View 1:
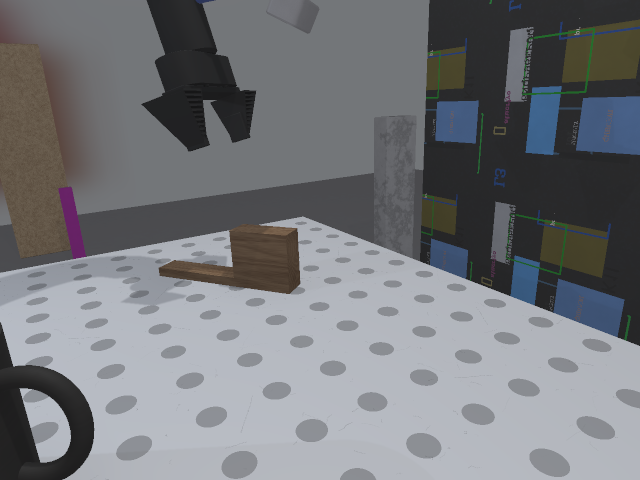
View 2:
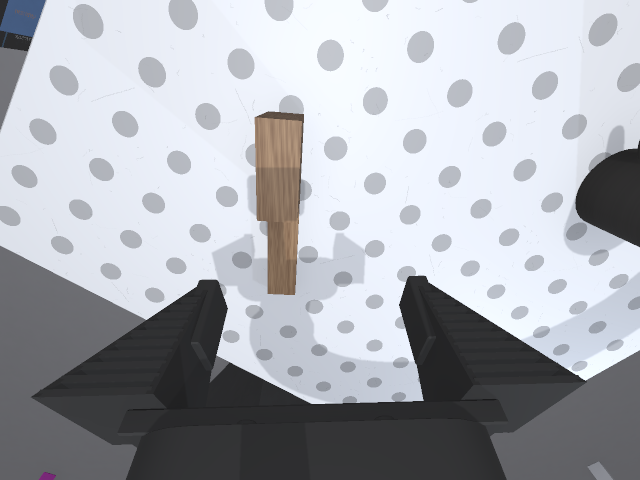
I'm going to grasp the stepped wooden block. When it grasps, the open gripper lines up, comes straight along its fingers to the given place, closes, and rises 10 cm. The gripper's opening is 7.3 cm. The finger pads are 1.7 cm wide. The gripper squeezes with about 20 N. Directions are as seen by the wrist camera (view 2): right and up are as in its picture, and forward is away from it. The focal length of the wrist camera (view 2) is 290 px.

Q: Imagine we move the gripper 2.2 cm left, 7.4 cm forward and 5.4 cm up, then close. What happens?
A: It's held firmly, and lifts cleanly.

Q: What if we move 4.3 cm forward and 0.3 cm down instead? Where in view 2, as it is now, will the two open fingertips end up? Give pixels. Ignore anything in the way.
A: (249, 285) and (380, 282)

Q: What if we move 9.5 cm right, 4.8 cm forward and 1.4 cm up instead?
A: (418, 255) and (544, 252)

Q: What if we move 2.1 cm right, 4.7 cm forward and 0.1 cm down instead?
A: (287, 280) and (415, 278)
